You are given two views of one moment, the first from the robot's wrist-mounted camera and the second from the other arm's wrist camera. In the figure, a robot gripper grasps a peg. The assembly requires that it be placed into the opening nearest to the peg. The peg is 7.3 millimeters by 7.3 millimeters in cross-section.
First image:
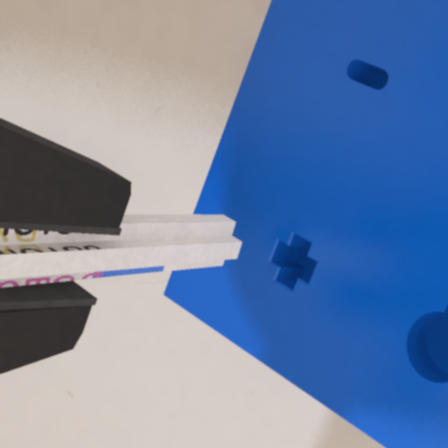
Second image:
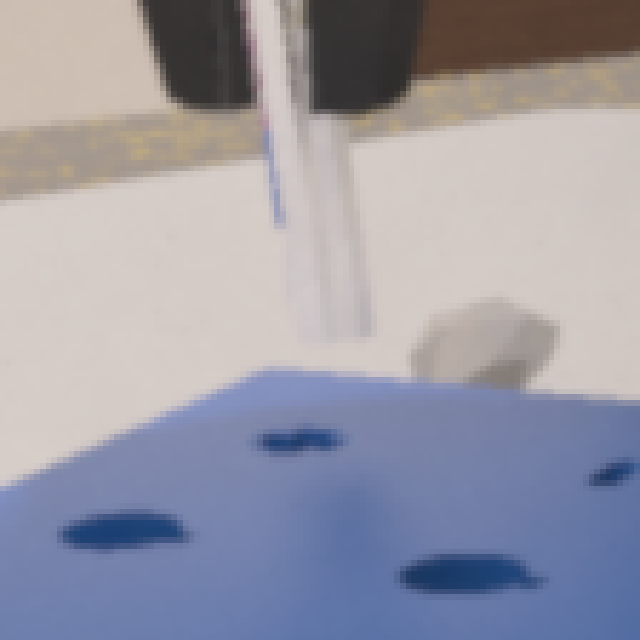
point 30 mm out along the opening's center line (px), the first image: [126, 258]
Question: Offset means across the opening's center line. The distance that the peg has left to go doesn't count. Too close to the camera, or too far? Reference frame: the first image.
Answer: Too far.
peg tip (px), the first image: [222, 240]
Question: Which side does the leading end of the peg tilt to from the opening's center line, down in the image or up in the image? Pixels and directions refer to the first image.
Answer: up
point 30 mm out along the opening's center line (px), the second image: [275, 108]
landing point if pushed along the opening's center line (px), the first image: [258, 242]
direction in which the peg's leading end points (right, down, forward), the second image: [0.11, 0.94, 0.32]
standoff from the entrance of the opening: 7.8 mm
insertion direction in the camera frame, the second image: [0.03, 0.93, 0.36]
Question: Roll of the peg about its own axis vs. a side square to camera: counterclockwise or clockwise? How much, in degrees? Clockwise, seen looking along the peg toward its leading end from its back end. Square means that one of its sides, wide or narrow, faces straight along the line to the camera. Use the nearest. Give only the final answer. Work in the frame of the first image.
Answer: 27° clockwise
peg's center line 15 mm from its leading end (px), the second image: [311, 175]
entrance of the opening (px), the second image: [298, 440]
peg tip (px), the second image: [334, 337]
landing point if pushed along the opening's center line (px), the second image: [340, 419]
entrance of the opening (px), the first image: [292, 261]
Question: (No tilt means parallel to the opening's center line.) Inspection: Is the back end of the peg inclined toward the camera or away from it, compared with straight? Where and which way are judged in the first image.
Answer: The back end is inclined 2° away from the camera.
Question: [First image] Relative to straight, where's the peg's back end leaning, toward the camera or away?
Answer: It's leaning away from the camera.
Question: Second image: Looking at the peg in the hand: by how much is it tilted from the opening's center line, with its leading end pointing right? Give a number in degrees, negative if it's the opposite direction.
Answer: 4
